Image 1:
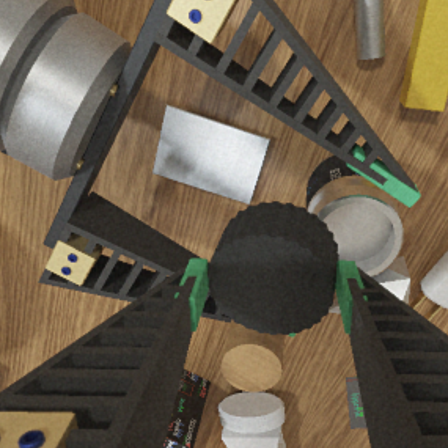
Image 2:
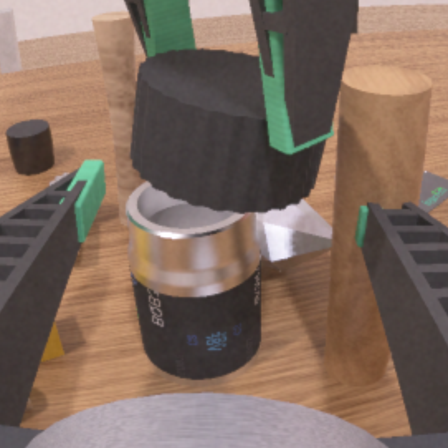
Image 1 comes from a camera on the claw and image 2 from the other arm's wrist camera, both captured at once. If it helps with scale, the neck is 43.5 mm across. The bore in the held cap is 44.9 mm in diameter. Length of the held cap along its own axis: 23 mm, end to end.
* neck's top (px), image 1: (355, 239)
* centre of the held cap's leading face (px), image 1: (279, 252)
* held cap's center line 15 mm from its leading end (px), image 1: (273, 275)
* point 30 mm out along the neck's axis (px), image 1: (361, 271)
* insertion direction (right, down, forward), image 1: [0.07, -0.48, 0.87]
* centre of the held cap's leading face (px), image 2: (223, 162)
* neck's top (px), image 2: (190, 199)
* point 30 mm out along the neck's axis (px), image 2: (183, 114)
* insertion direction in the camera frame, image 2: [0.04, 0.88, 0.47]
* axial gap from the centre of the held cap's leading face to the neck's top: 29.1 mm
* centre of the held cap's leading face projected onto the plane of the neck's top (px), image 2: (228, 254)
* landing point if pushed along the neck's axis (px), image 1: (283, 224)

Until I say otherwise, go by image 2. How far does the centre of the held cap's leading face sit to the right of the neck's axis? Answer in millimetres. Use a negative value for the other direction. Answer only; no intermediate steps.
10.4

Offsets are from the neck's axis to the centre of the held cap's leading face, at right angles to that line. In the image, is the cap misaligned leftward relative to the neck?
No

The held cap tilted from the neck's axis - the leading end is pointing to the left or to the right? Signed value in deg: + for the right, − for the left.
-11

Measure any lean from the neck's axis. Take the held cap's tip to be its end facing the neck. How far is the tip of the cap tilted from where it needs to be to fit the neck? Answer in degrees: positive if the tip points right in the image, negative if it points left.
-11°

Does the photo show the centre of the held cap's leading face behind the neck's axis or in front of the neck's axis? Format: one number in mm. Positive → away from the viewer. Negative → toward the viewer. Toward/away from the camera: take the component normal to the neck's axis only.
-32.6

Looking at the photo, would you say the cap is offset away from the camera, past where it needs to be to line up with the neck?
No

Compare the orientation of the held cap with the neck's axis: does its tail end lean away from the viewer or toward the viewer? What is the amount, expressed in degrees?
toward, 1°
